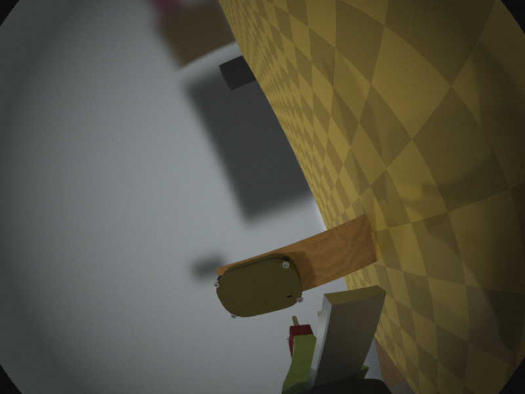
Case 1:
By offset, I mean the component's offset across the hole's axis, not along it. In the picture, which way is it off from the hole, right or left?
right
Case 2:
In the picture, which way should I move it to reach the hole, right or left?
left
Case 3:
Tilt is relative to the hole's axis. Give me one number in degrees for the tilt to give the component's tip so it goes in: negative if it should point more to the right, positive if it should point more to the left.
-7°
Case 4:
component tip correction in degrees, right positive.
7
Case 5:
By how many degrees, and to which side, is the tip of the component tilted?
7° to the left
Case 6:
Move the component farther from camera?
No
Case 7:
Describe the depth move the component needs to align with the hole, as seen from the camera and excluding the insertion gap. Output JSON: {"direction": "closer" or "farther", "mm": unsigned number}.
{"direction": "closer", "mm": 9.5}
